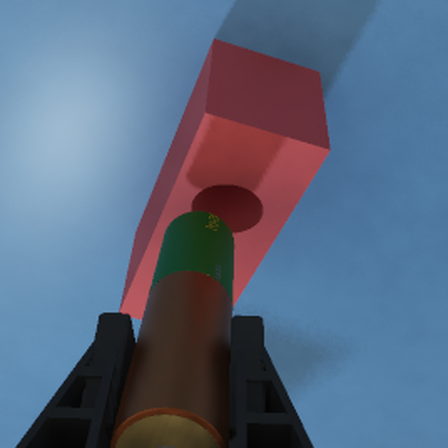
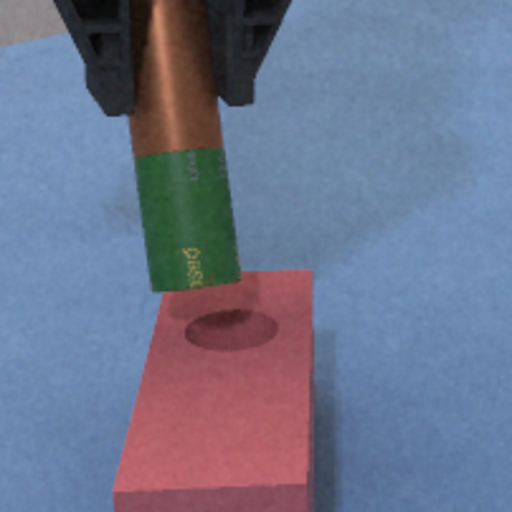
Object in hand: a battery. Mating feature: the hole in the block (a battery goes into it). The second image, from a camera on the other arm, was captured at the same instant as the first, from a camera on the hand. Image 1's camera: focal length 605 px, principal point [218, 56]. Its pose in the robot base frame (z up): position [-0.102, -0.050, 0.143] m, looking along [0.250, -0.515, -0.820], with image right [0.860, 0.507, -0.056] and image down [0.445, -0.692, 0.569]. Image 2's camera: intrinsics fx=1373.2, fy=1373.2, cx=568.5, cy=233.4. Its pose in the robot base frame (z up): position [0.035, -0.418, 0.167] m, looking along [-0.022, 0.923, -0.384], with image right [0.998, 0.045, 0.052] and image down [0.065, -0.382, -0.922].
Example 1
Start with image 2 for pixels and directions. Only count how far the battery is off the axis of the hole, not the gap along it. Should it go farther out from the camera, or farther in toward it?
Farther out from the camera, 2 mm.
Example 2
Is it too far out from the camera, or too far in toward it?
Too far in toward the camera, 2 mm.
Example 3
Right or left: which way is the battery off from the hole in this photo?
It's off to the left.
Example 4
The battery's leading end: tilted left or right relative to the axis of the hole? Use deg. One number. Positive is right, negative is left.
4
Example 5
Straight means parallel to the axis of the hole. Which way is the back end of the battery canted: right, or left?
It's canted left.
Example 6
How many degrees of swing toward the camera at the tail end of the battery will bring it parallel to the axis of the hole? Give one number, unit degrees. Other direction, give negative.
23
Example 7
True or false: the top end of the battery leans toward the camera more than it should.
False
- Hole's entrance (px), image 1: [227, 209]
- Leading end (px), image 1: [198, 243]
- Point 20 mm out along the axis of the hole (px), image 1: [223, 273]
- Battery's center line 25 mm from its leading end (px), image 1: [190, 302]
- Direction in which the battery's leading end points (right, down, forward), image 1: [0.04, -0.20, 0.98]
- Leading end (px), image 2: [197, 287]
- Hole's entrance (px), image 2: [231, 329]
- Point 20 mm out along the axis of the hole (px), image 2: [227, 243]
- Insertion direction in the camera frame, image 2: [-0.05, 0.92, 0.38]
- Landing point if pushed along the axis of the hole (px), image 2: [200, 335]
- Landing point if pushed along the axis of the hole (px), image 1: [202, 209]
